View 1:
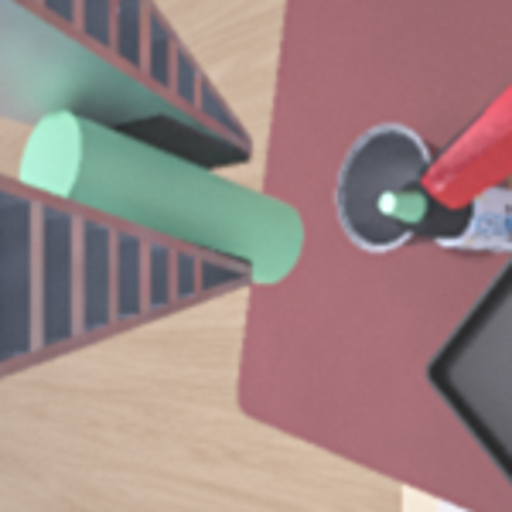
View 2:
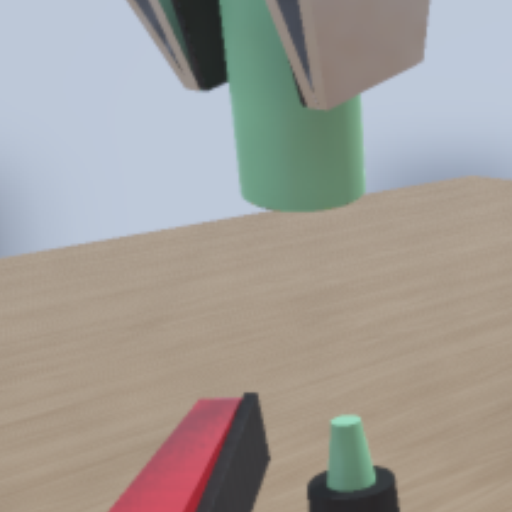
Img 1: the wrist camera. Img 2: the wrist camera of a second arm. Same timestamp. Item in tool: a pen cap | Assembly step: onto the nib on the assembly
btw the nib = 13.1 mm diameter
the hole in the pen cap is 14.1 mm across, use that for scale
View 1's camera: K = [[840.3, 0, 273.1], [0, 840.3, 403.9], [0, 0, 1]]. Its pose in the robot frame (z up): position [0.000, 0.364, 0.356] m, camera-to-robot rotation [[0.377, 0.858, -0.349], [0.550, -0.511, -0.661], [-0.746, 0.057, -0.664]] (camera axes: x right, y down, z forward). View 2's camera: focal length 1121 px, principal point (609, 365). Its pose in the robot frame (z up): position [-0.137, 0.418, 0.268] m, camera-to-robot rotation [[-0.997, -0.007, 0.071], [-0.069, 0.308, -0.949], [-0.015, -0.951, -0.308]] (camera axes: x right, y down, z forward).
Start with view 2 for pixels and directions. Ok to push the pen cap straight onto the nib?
No. Tilt the pen cap's rear end 11 degrees further from the camera, pivoting on its leading end. Shift the pen cap 2.5 mm to the right and 10.8 mm nearer to the camera. Then push it straight on.
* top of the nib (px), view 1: (387, 203)
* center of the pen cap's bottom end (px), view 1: (272, 243)
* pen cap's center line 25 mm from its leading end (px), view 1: (176, 209)
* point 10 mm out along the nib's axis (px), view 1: (355, 198)
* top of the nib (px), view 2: (345, 420)
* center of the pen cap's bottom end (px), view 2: (304, 191)
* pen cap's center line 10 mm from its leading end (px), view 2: (298, 118)
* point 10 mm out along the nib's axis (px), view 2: (339, 349)
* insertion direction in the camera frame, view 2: [0.01, 0.95, 0.31]
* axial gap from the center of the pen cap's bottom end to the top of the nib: 29.2 mm
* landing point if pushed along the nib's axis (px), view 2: (324, 396)
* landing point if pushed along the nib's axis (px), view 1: (371, 252)
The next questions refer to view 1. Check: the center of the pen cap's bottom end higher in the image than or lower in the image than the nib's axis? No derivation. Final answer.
lower
